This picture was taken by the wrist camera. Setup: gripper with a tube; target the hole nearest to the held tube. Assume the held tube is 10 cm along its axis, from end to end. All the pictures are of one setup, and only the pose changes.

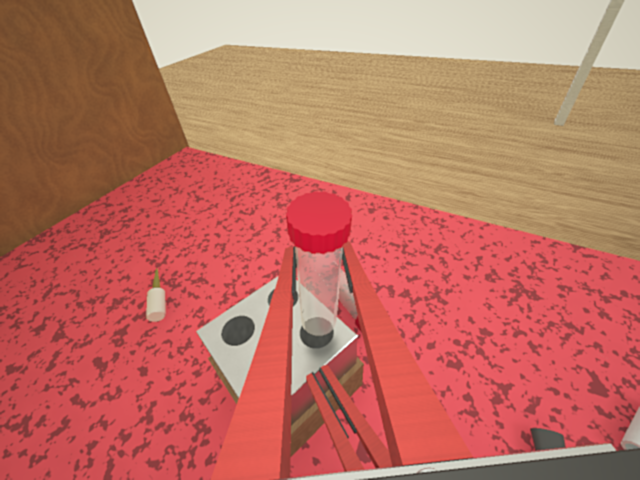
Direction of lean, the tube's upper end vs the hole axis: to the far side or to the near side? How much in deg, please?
3° to the near side

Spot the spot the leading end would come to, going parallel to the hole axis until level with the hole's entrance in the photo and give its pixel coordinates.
(320, 331)

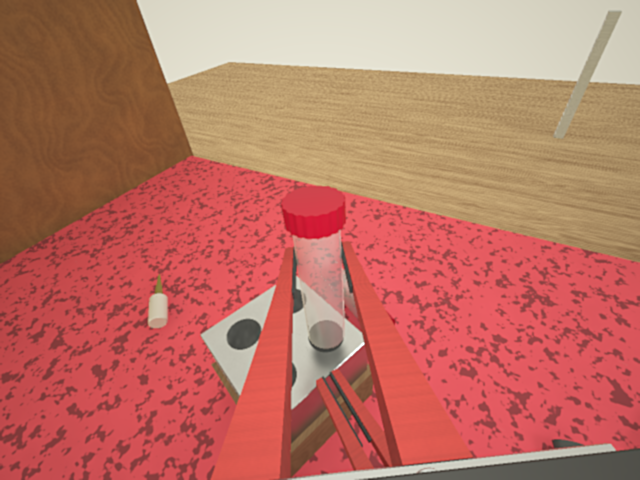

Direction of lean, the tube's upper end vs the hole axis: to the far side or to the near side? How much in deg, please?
6° to the far side

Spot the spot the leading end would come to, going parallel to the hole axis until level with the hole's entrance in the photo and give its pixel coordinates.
(327, 343)

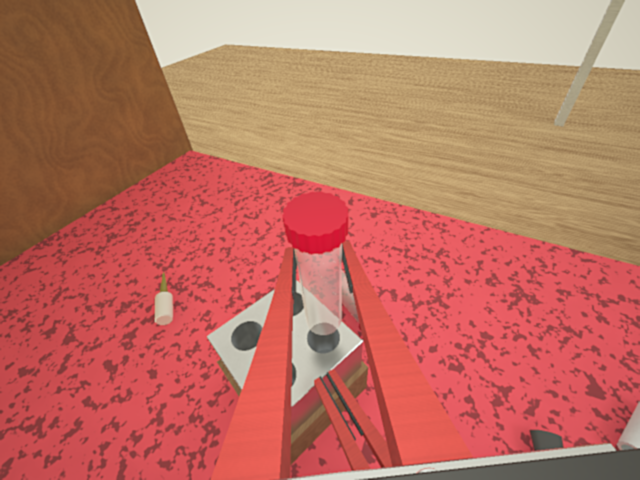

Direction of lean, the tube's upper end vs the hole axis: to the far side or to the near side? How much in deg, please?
3° to the near side

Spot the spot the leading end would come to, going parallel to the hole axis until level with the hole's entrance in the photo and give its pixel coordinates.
(325, 338)

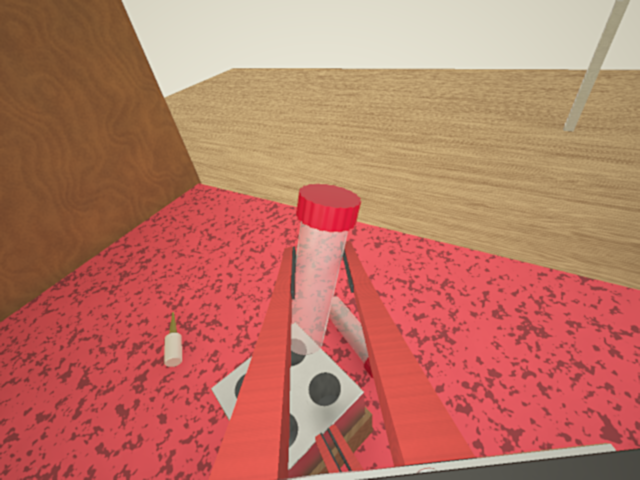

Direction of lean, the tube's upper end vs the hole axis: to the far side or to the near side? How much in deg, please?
8° to the far side

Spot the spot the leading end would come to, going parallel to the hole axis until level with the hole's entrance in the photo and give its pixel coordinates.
(316, 383)
